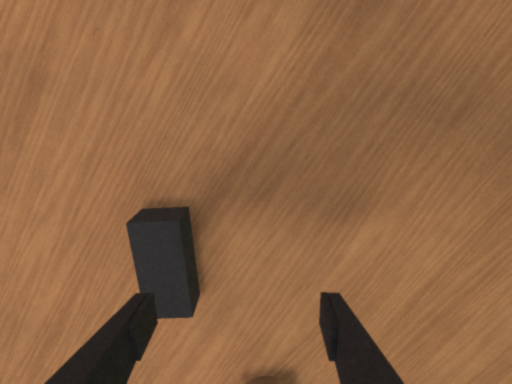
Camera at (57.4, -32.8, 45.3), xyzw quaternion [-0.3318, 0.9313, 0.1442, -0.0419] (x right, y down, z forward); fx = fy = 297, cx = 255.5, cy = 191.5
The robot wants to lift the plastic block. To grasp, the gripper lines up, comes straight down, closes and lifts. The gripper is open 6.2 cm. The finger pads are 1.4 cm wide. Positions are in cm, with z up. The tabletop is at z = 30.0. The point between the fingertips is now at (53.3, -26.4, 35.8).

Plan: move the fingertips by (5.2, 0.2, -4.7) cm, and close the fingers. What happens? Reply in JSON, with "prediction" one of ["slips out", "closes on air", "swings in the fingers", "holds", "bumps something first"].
{"prediction": "closes on air"}

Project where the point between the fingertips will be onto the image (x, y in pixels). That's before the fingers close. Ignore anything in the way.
(159, 191)
